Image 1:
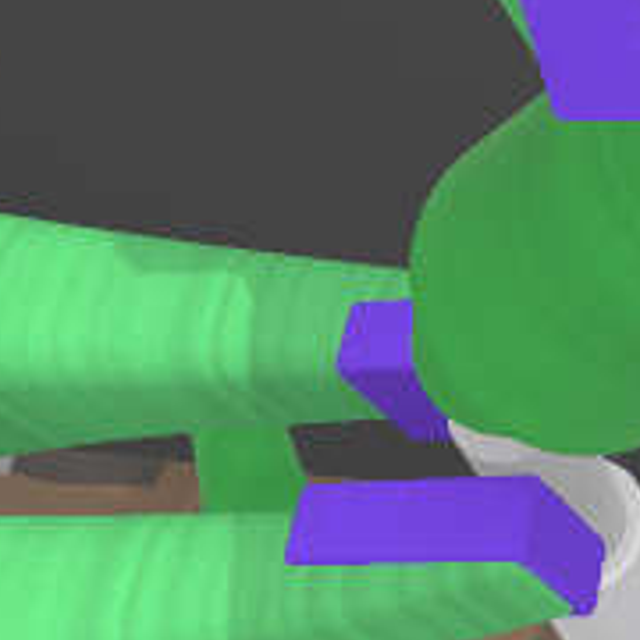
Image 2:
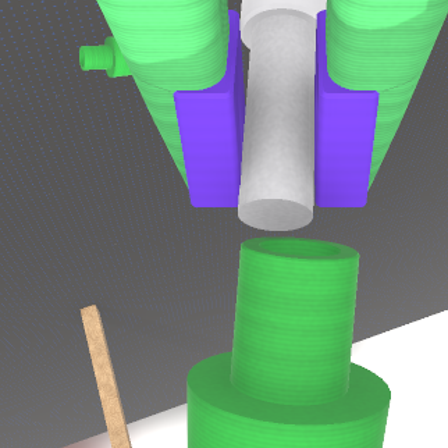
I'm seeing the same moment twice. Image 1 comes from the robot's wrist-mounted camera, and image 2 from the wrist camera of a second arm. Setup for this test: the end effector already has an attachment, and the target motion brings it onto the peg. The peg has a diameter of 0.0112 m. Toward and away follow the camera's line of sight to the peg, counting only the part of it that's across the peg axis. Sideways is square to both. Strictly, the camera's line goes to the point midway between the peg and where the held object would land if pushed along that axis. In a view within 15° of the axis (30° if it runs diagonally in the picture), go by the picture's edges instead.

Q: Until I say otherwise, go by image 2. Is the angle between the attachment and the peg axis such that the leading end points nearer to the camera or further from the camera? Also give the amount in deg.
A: Nearer, 33°
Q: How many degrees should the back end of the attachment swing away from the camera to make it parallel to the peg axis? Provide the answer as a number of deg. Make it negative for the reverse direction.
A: -33
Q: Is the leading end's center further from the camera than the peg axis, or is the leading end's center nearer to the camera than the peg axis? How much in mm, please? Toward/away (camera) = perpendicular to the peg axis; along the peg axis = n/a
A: Nearer, 0.2 mm
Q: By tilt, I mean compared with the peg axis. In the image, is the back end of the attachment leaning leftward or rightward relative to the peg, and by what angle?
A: Leftward, 2°
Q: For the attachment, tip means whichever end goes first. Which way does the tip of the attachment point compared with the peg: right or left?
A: Right
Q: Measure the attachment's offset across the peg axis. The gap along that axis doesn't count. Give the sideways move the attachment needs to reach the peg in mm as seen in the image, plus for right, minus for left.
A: -3.8 mm
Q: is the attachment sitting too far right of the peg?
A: yes
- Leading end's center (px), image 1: (502, 344)
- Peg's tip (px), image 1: (507, 404)
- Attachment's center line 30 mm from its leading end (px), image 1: (630, 244)
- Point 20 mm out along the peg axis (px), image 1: (456, 315)
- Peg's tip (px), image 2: (275, 215)
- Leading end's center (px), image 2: (300, 247)
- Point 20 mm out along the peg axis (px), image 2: (268, 351)
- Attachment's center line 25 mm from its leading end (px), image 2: (286, 417)
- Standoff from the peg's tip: 5.0 mm
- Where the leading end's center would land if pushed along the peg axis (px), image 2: (301, 216)
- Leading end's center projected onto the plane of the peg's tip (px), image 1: (513, 366)
